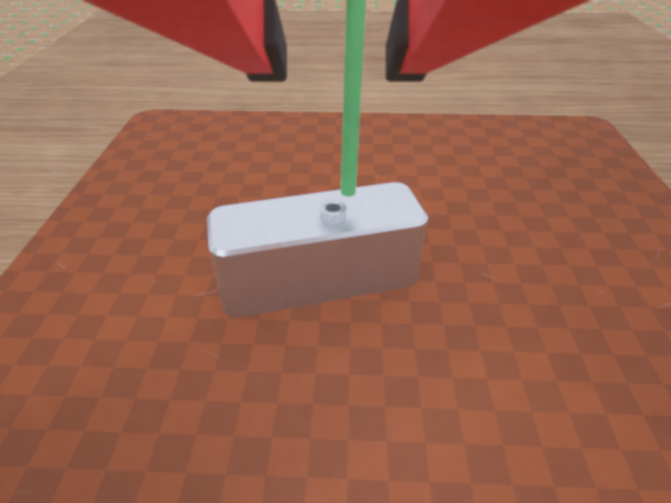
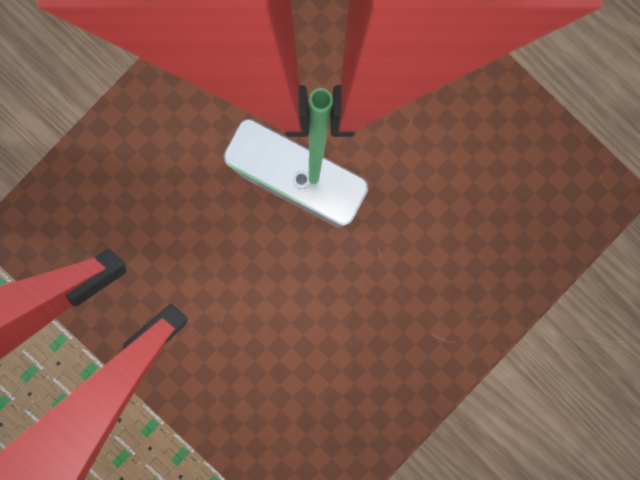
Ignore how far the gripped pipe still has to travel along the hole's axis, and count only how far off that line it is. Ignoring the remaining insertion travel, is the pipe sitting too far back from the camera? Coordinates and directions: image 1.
Yes.
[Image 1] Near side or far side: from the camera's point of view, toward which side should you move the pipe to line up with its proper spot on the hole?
Near side
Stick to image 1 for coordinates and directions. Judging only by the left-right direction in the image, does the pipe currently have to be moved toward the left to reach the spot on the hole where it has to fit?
Yes
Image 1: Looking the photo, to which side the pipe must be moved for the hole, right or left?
Left
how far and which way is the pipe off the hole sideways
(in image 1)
7 mm right
